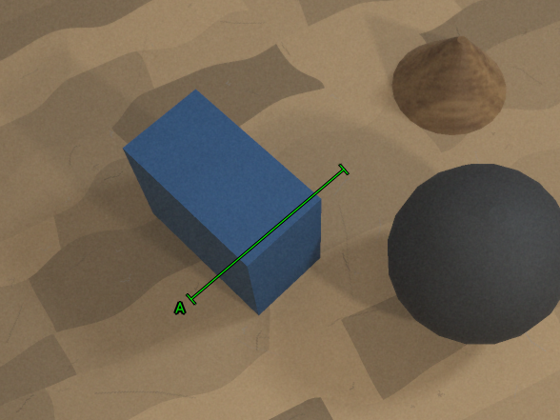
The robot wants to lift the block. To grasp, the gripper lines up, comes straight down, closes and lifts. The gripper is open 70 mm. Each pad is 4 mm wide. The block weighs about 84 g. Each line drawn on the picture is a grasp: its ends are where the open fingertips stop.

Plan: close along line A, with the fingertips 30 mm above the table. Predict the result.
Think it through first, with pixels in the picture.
Open fingertips: (191, 299) and (343, 169)
Way in: clear.
The fingers overlap it by 18 mm from their tips.
Width at the pads: 32 mm
Once gripped, the pads press on it head-on.
Weight: about 84 g
Center of mass: (228, 206), 20 mm horizontally from the middle of where it's gripped
The pads can hold that.
Answer: It's held firmly, and lifts cleanly.
